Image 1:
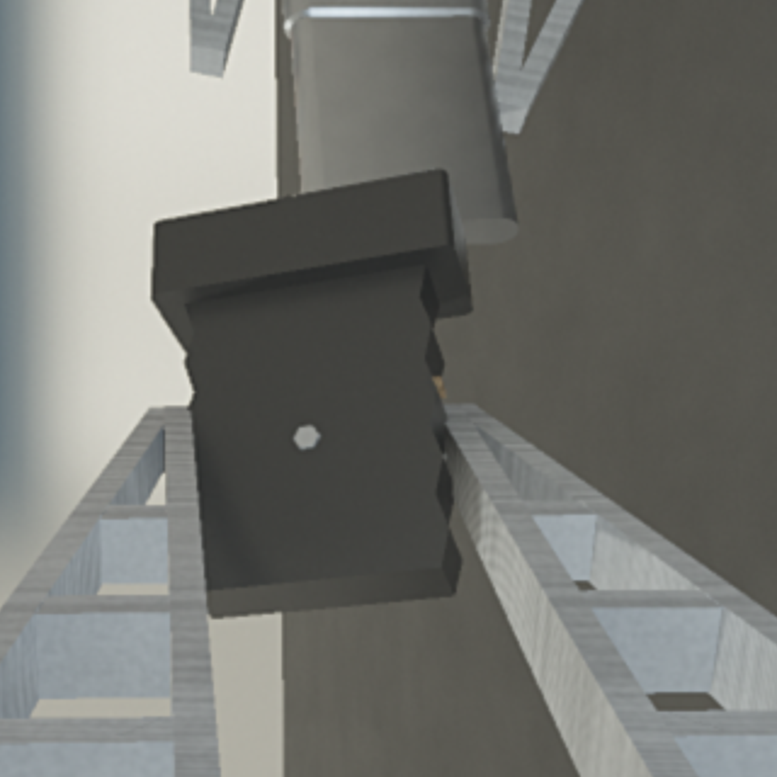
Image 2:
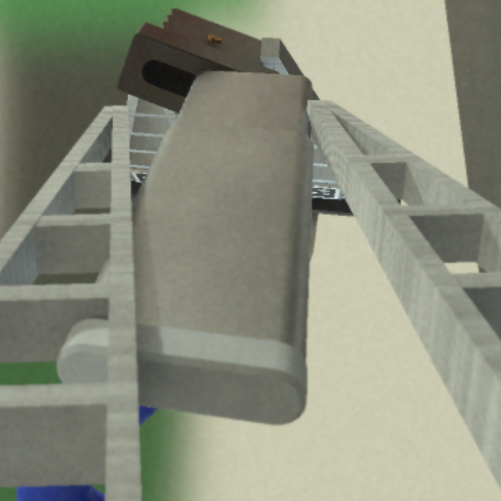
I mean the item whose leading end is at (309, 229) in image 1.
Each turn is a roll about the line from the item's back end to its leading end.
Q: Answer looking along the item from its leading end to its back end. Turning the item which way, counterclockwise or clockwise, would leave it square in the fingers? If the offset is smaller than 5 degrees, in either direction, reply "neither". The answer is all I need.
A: counterclockwise
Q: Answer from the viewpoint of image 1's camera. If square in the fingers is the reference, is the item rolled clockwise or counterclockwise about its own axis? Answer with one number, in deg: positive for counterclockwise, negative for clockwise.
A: 19
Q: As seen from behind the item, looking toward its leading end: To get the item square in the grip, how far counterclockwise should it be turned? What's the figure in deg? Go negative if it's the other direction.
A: -19
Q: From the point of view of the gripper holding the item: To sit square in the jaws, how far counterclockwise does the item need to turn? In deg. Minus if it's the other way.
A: -19
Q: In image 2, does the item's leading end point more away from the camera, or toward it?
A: toward
